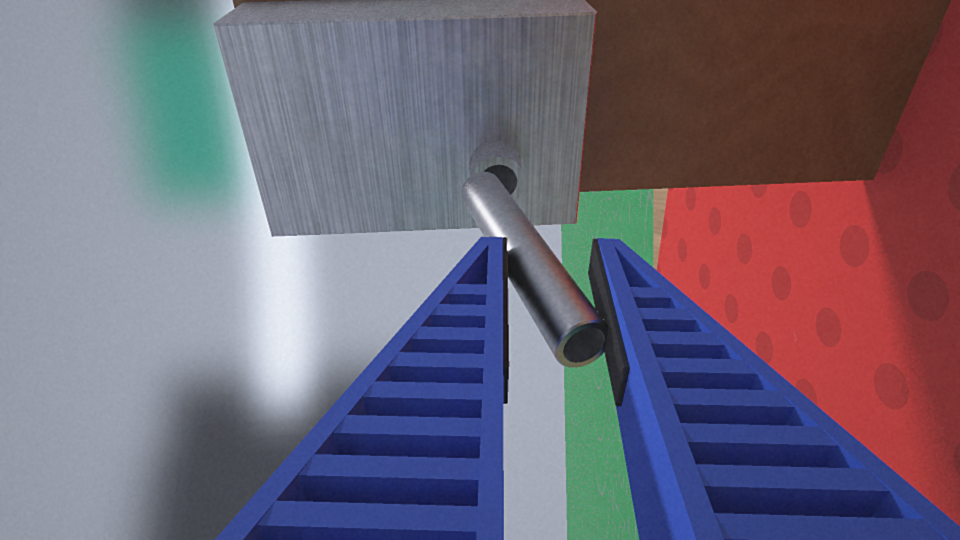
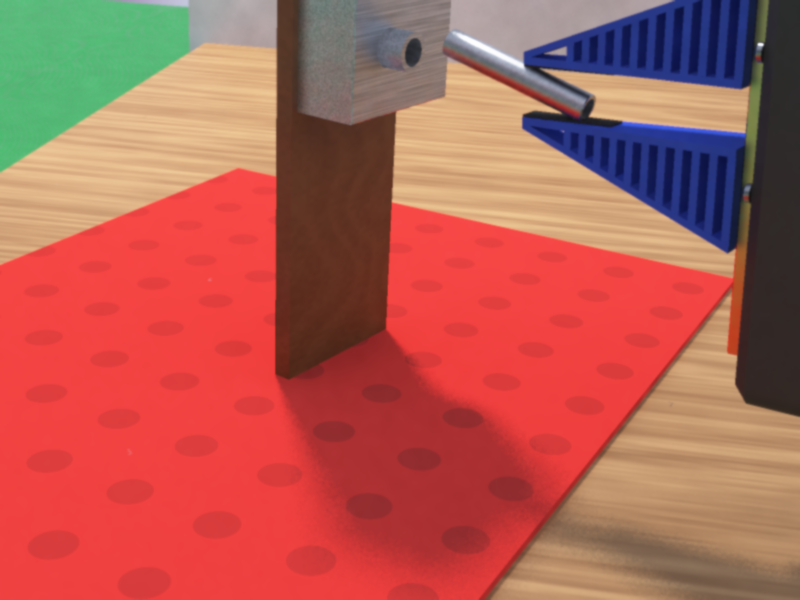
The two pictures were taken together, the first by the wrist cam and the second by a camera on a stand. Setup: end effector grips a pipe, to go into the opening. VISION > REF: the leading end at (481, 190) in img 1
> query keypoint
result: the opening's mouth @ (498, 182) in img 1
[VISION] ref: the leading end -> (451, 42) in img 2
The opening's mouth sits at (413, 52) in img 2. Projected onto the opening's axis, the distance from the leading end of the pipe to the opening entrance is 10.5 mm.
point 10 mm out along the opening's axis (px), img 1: (502, 205)
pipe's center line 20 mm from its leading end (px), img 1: (515, 242)
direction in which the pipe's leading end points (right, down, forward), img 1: [-0.29, -0.55, 0.79]
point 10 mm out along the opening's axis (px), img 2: (441, 58)
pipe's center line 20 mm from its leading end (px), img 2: (507, 69)
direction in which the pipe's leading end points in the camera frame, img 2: [-0.78, -0.48, 0.41]
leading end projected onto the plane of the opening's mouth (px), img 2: (421, 36)
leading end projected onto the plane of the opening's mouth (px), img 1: (478, 167)

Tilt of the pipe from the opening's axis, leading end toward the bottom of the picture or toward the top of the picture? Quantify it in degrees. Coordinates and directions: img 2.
13° up

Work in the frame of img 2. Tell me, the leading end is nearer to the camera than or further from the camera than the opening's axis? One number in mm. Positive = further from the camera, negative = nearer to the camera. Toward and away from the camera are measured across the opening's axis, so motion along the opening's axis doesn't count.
2.5

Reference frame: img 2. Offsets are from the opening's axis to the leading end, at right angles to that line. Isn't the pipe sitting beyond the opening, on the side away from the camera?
Yes

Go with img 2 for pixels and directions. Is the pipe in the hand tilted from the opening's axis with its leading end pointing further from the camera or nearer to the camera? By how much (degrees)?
4° nearer
